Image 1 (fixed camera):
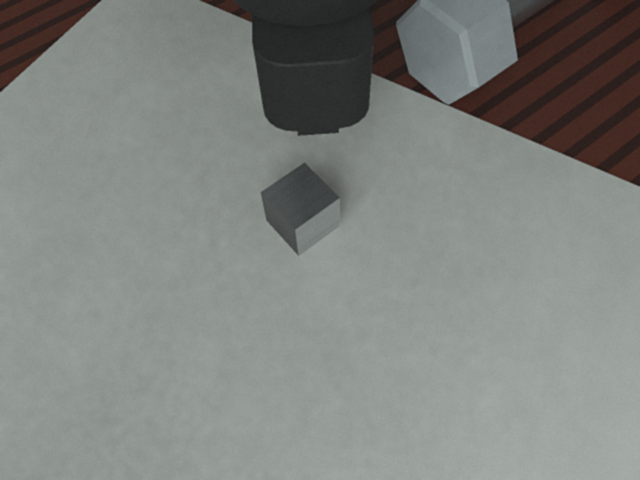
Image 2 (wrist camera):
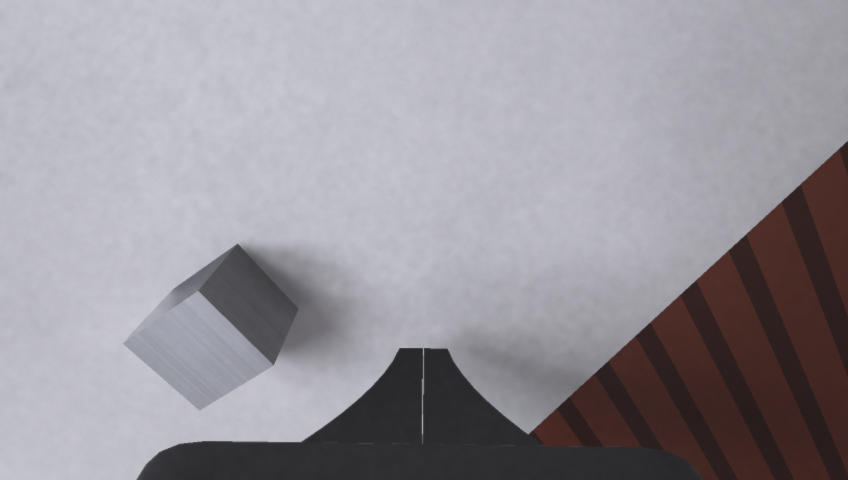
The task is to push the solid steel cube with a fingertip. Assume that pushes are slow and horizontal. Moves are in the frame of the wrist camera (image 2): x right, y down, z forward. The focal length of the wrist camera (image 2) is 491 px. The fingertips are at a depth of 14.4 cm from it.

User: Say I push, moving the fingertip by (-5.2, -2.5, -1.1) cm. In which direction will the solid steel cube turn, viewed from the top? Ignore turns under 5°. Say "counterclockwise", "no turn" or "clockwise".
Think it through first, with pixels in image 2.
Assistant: The push goes from (423, 355) to (231, 273).
In image 2, it goes mostly left.
The center of mass is at (219, 324).
The push's line passes above the center of mass.
Pushing left, above the center of mass, turns it counterclockwise.
Answer: counterclockwise
